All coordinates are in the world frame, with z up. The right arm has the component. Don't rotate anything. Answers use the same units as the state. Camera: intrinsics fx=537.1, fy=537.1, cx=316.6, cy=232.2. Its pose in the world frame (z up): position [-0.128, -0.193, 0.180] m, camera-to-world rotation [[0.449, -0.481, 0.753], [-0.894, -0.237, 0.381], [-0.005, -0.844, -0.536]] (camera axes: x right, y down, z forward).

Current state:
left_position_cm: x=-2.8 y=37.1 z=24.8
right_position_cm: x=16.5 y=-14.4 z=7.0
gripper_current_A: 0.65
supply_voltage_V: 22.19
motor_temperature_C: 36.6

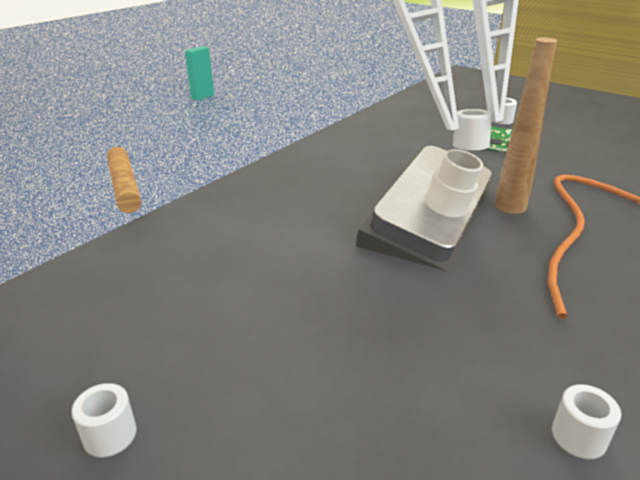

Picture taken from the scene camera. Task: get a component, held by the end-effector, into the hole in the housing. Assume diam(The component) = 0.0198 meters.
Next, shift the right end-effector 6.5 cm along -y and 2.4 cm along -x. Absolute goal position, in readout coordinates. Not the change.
x=14.1 y=-20.9 z=7.0
